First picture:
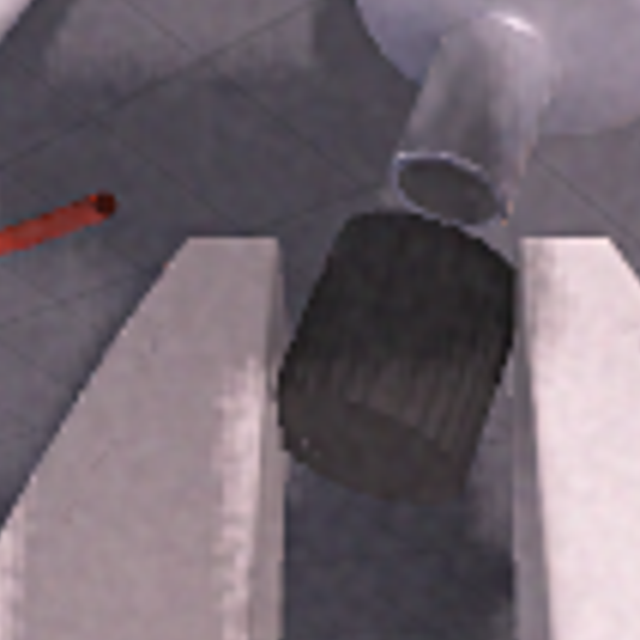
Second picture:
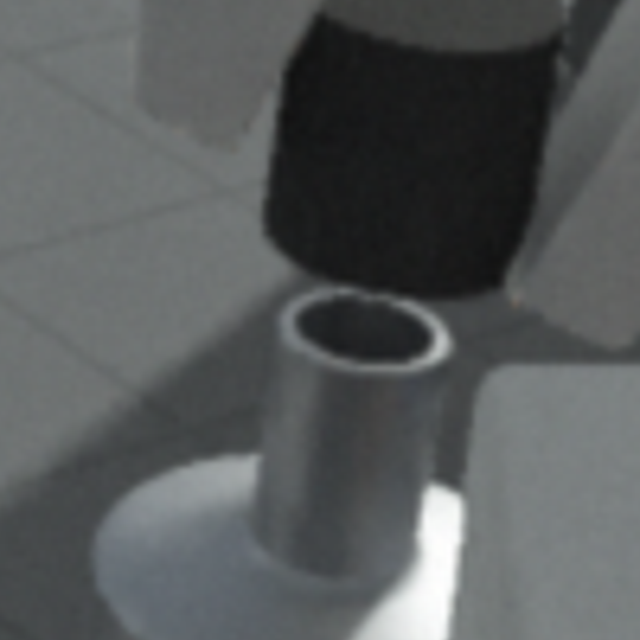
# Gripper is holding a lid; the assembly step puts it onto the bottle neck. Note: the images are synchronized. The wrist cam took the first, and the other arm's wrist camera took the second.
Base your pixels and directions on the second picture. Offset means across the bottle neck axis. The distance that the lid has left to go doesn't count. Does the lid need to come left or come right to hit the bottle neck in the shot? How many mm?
Left, 0.8 mm
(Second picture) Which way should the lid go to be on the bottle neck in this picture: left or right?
left
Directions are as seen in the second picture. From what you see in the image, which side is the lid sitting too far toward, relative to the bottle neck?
The right
